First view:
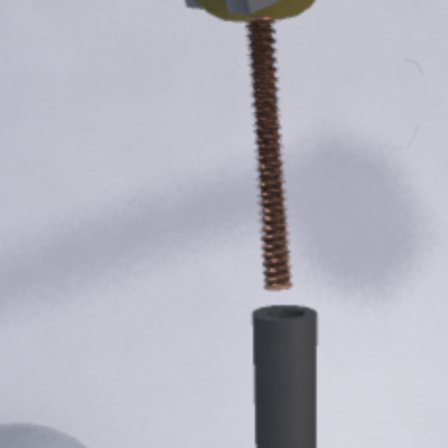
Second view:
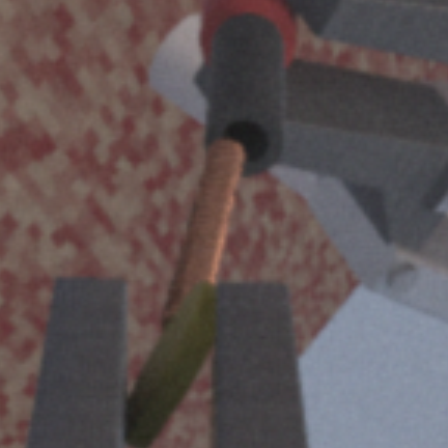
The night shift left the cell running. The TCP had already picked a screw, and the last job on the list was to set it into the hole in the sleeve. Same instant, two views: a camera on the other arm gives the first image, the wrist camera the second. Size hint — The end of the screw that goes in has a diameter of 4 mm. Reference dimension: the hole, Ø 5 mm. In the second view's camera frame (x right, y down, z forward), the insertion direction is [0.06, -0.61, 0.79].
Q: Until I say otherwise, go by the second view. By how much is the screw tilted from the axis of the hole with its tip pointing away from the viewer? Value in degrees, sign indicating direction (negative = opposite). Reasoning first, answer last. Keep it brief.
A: Tip at [226, 155]
30 mm back along its center line: [182, 321]
If it were straight, that would be at [216, 319]
The difference has a component of 4.4 px away from the viewer
At about 9.15 px/mm, that's 4.4 / 9.15 = 0.5 mm
Its back end leans asin(0.5 / 30) = 1° that way, so its tip points toward the viewer
Final answer: -1
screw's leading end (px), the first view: [278, 288]
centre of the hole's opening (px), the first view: [284, 312]
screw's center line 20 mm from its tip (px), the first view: [266, 121]
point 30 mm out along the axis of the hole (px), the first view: [282, 55]
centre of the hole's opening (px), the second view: [243, 142]
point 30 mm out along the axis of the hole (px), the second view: [237, 302]
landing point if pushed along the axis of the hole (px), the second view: [226, 142]
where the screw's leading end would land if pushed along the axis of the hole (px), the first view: [278, 309]
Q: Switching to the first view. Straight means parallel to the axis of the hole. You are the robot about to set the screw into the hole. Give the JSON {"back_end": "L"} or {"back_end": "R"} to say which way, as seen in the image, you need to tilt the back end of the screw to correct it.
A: {"back_end": "R"}
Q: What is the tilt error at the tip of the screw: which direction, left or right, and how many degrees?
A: Right, 3°
